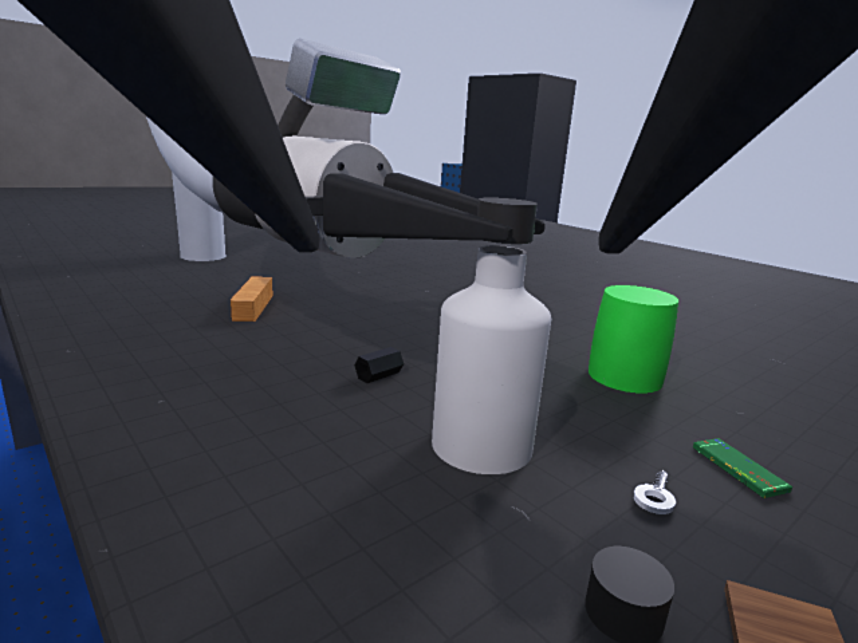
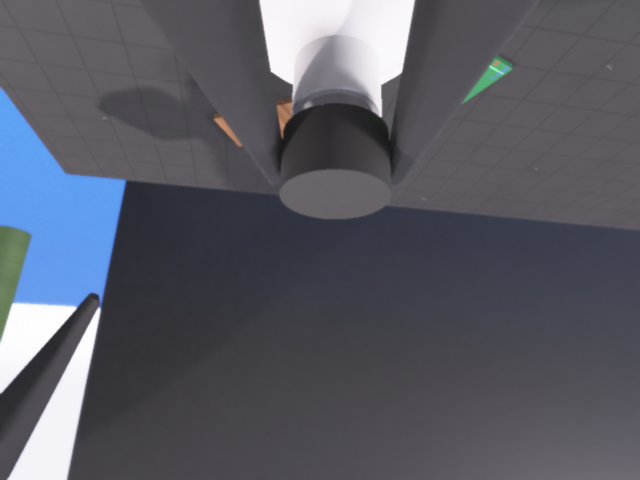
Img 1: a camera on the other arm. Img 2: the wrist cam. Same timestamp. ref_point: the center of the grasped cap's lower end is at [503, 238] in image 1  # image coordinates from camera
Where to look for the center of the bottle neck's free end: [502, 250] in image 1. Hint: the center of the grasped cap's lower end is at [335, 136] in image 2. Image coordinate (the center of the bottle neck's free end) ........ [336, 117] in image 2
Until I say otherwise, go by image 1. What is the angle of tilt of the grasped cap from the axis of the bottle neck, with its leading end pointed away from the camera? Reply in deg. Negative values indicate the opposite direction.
-0.3

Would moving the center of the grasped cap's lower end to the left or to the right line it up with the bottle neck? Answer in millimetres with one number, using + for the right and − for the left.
-0.1
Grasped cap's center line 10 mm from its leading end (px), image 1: [505, 219]
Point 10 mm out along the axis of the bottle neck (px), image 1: [504, 231]
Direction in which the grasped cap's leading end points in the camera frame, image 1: [-0.07, 0.95, 0.32]
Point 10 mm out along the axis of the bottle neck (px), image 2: [336, 147]
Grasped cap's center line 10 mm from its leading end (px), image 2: [335, 166]
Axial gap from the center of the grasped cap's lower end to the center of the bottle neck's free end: 6.1 mm
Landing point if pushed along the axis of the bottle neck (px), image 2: [335, 118]
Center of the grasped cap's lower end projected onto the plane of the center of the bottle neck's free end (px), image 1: [502, 250]
